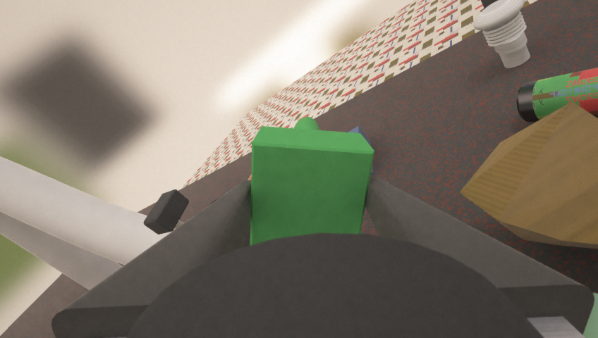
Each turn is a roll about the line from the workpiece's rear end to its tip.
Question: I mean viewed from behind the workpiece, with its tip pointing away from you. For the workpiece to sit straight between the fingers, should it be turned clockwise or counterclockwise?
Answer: counterclockwise
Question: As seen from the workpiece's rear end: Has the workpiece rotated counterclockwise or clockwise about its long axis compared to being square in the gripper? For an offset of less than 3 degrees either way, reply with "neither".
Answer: clockwise
